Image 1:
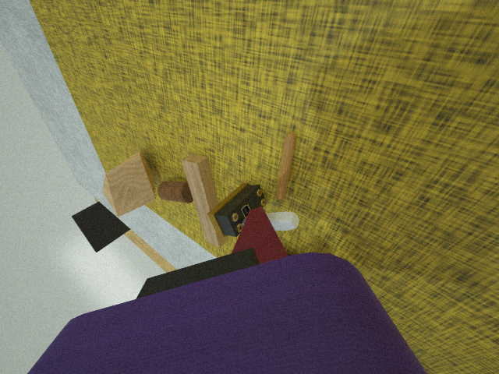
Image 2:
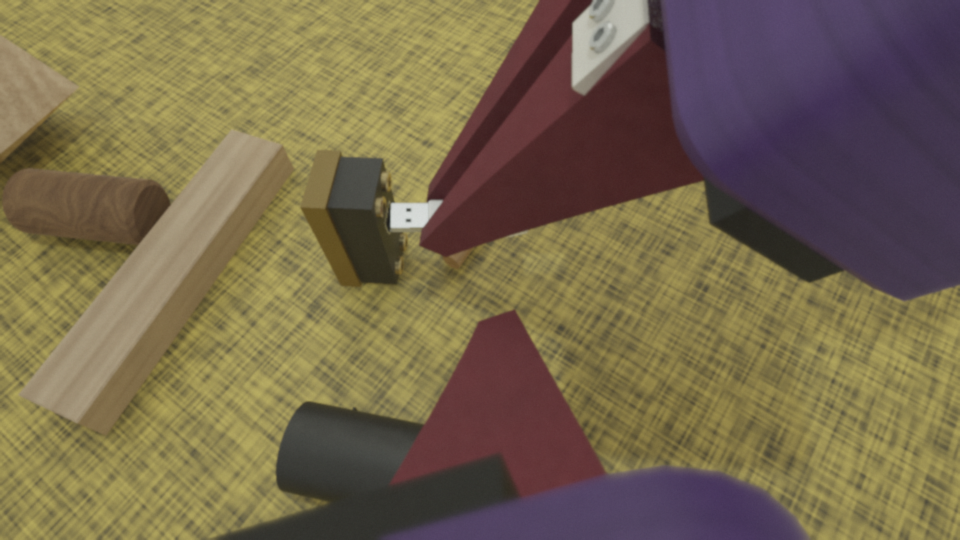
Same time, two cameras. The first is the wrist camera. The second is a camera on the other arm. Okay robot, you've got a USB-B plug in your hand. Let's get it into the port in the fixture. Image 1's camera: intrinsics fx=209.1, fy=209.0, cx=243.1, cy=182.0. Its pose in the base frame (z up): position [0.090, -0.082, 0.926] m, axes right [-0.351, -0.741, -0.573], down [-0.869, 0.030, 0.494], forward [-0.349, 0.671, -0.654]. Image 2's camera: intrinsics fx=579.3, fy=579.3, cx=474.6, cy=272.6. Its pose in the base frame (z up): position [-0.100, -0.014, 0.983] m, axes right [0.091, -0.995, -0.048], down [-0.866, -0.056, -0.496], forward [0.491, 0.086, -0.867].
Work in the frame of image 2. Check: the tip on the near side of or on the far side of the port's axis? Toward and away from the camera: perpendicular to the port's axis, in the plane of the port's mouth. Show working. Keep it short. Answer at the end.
Image 2: tip at (391, 219), port at (389, 219)
Image 1: tip at (246, 223), port at (246, 210)
Let g be the gap along the axis, d the offset away from image 2's camera, and s the offset downward in image 2
s ≈ 0.0 mm
In image 2 it looks 0.7 mm out along the axis: 0.97 g + 0.24 d = 0.7
In image 1 it looks 9.8 mm across the axis (down is positive): -0.96 d + 0.3 s = 9.8
Solving: g = 3.2 mm, d = -10.2 mm
Answer: Near side
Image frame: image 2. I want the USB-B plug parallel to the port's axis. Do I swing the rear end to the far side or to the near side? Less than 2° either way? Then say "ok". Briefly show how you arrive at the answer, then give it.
If it were straight, the USB-B plug would be seen about 77° from end-on
It's seen about 84° from end-on
Its rear end leans 84 - 77 = 7° to the far side, so its tip points to the near side
Answer: Near side
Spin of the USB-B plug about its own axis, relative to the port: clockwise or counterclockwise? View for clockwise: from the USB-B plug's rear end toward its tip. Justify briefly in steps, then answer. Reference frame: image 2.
Across its tip, its midline runs from (391, 231) to (391, 207)
Matched to the port, that would run from (390, 229) to (392, 209)
So it's rolled about 14° counterclockwise
Answer: Counterclockwise
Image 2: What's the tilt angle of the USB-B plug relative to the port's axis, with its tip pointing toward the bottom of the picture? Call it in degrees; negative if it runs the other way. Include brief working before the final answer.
Tip at (391, 219)
10 mm back along its center line: (422, 219)
If it were straight, that would be at (422, 220)
The difference has a component of 1.6 px toward the top of the picture
At about 3.15 px/mm, that's 1.6 / 3.15 = 0.5 mm
Its rear end leans asin(0.5 / 10) = 3° that way, so its tip points toward the bottom of the picture
Answer: 3
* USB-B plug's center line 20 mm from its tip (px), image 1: (266, 222)
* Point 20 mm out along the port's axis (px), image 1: (266, 212)
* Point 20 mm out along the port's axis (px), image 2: (447, 222)
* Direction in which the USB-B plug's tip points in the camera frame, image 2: [-1.00, 0.01, -0.04]
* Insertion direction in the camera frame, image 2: [-0.99, -0.06, 0.09]
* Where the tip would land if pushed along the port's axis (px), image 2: (381, 218)
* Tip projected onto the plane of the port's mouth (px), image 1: (243, 222)
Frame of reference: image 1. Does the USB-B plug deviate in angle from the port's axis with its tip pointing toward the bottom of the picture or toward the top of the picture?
Down
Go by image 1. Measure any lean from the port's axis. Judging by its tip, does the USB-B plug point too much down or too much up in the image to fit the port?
down
